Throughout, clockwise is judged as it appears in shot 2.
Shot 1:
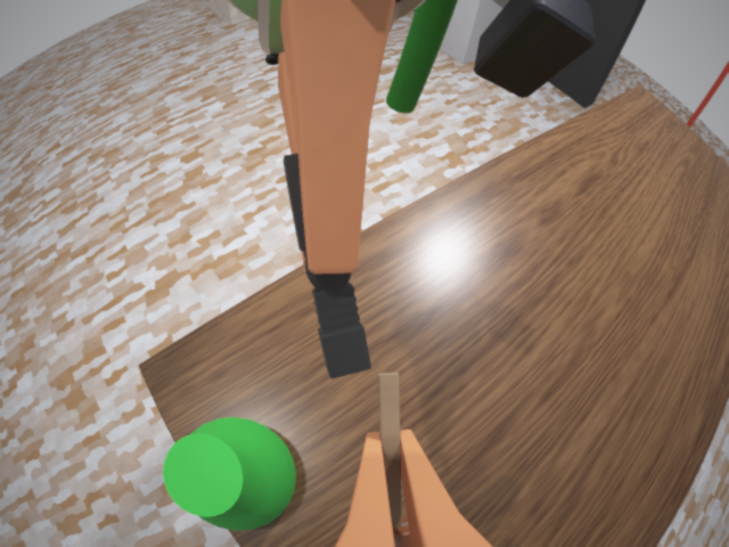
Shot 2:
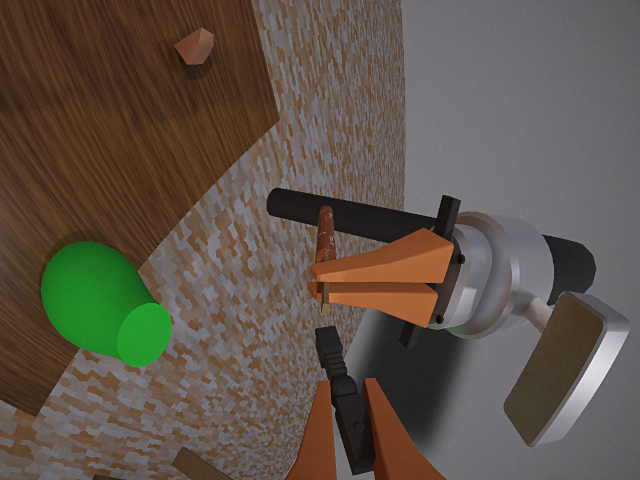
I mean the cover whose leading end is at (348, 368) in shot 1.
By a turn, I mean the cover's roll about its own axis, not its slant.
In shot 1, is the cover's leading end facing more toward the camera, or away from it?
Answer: away
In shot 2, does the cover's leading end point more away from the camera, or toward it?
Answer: away
